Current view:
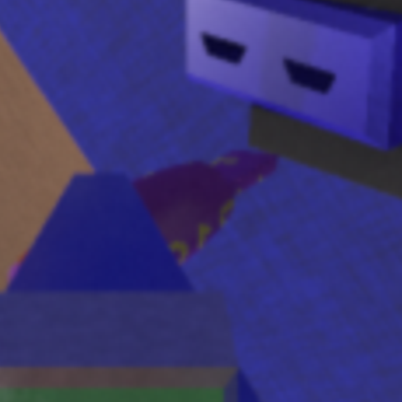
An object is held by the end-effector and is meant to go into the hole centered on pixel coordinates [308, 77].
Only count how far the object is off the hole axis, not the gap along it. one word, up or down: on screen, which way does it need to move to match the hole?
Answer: up
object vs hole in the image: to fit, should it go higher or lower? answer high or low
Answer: high
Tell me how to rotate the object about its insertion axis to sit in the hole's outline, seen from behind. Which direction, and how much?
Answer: Clockwise, 13 degrees
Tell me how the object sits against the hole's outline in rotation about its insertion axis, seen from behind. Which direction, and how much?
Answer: Counterclockwise, 13 degrees
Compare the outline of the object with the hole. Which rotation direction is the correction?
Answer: Clockwise
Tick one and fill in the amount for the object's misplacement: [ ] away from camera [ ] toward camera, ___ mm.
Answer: Away from camera, 11.2 mm
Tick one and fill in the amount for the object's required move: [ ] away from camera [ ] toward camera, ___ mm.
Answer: Toward camera, 11.2 mm
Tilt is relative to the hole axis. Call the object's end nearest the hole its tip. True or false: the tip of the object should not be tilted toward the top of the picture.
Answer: True
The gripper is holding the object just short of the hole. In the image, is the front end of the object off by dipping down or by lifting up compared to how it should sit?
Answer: up
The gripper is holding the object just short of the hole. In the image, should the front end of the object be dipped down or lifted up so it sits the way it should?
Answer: down
